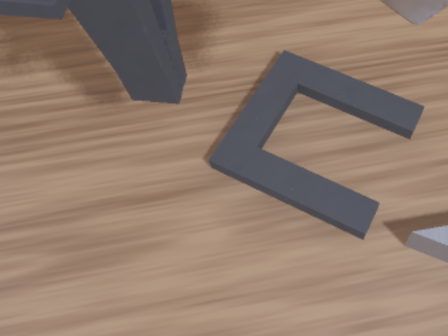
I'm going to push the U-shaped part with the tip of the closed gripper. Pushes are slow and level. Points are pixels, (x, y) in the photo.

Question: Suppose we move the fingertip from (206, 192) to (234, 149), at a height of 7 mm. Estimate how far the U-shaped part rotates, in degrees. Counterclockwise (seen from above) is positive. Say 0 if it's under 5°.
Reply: -11
